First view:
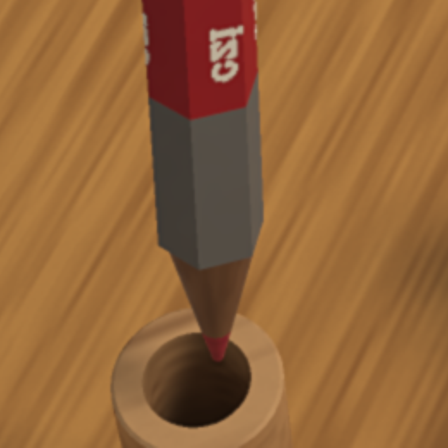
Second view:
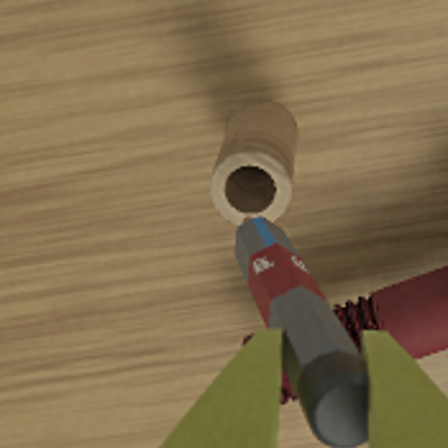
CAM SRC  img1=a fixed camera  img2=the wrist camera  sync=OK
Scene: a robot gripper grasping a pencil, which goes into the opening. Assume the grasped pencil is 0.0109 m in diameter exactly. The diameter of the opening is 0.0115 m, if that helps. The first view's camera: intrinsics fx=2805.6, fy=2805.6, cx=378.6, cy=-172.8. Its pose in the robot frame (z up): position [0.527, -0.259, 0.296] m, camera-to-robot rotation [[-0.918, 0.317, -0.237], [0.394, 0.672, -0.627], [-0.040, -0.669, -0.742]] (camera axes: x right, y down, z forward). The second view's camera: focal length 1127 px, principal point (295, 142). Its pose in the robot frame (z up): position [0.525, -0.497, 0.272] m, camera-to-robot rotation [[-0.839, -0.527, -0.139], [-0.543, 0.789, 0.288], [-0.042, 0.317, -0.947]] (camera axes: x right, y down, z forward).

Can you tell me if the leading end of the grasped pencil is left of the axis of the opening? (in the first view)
no

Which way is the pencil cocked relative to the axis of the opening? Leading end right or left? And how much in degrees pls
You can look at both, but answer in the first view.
4 degrees left

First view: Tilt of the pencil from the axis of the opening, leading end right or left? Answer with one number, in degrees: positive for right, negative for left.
-4

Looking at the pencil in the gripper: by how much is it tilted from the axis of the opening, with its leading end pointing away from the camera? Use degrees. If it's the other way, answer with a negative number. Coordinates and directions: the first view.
-14

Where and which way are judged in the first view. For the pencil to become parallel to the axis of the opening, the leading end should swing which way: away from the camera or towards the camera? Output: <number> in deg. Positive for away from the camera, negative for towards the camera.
14

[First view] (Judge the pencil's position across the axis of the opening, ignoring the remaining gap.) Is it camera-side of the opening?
Yes.
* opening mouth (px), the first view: (196, 379)
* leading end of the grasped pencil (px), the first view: (217, 357)
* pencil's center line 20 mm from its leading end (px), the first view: (210, 208)
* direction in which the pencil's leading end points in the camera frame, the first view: [0.01, 0.83, 0.55]
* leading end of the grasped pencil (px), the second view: (246, 218)
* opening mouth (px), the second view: (250, 190)
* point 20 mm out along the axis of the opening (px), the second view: (242, 225)
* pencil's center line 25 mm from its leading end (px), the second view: (264, 253)
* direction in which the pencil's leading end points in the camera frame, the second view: [-0.18, -0.20, 0.96]
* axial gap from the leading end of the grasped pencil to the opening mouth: 7.8 mm
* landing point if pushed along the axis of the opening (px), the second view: (249, 205)
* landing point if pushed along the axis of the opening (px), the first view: (224, 396)

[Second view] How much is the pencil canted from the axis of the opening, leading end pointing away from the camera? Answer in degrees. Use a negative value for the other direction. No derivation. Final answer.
9

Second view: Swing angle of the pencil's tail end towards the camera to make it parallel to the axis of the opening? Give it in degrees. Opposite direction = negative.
-9

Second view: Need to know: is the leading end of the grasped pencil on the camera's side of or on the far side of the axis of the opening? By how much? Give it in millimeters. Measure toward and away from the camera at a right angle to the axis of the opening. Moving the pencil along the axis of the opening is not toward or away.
3.6 mm to the far side

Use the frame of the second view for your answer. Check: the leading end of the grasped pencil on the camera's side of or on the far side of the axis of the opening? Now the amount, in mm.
3.6 mm to the far side
